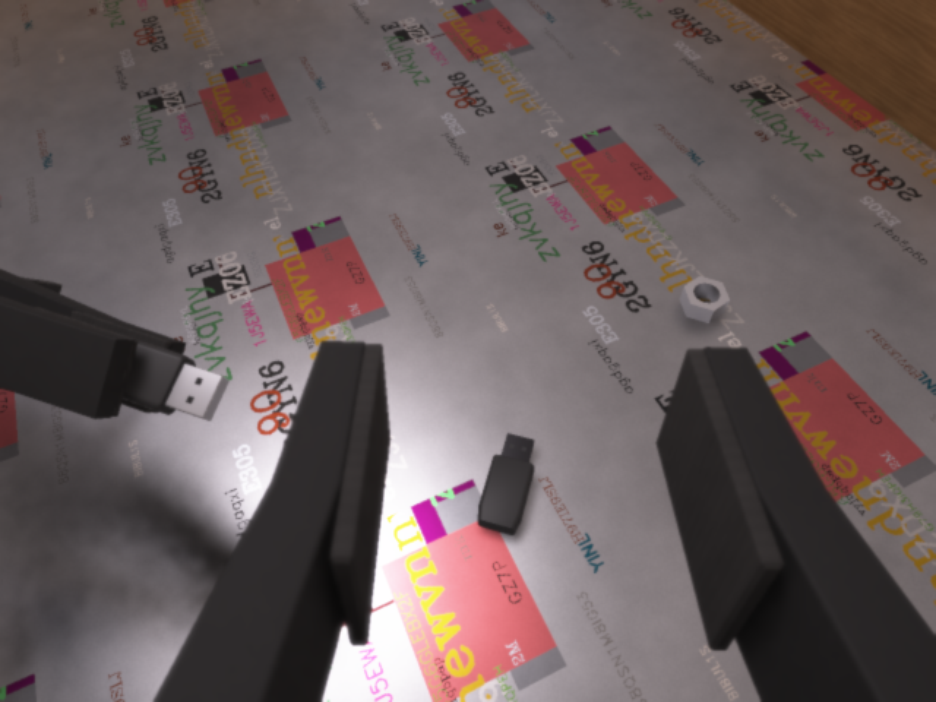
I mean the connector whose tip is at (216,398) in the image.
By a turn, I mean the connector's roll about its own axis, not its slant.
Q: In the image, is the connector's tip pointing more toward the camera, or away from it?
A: toward

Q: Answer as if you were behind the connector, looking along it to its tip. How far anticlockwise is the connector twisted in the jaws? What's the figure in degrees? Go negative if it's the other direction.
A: 18

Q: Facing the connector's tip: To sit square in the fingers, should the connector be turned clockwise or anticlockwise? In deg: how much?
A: anticlockwise, 18°

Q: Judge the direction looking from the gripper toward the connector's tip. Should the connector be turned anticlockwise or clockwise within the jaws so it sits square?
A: clockwise
